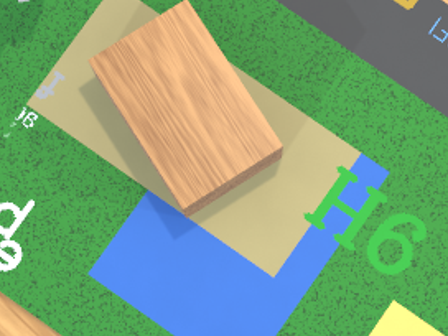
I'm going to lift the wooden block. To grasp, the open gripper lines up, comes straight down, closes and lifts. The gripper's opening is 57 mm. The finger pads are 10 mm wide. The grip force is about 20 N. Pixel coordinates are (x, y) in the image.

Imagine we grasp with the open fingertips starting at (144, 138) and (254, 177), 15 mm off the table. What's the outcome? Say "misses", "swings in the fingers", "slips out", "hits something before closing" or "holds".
hits something before closing
